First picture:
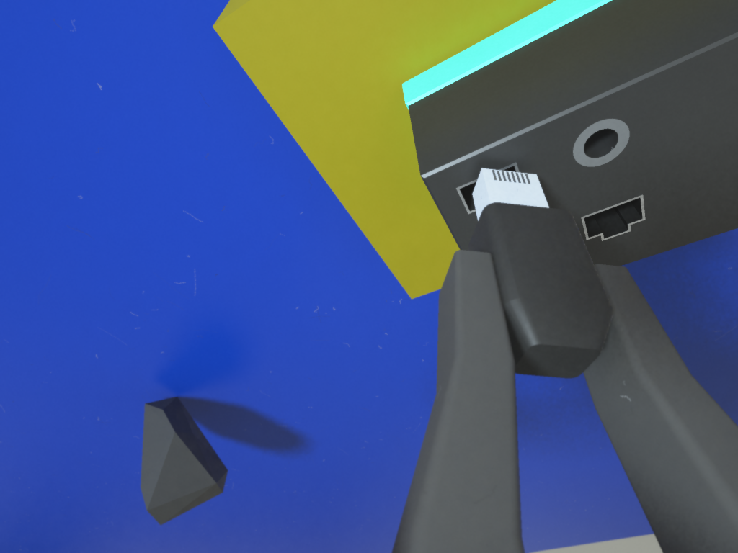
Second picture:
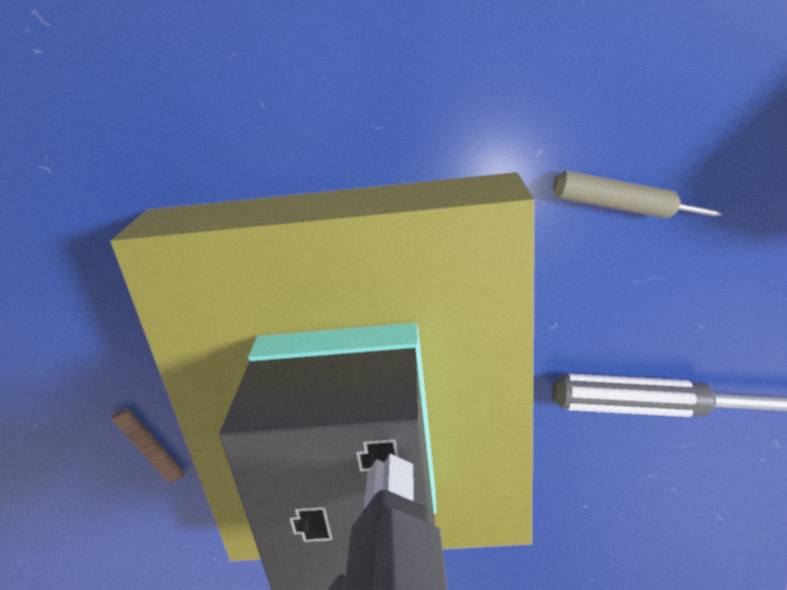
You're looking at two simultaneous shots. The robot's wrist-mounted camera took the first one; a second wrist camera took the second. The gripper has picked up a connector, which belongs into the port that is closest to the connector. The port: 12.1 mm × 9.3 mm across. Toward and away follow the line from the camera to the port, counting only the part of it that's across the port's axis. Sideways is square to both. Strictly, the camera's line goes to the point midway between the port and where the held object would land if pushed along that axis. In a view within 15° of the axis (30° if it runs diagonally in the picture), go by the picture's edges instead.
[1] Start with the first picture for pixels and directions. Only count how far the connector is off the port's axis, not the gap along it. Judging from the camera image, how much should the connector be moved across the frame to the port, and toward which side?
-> 2.8 mm toward the left
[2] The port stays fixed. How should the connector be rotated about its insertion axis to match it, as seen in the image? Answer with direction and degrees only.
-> counterclockwise 35 degrees
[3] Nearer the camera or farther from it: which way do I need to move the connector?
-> Farther from it.
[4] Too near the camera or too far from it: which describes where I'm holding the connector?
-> Too near the camera.
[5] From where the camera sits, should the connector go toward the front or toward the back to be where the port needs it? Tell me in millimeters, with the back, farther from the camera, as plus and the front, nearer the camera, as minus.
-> +1.9 mm
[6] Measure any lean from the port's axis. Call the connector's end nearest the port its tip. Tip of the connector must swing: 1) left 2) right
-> 1
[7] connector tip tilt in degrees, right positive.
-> 3
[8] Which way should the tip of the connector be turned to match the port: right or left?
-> Left
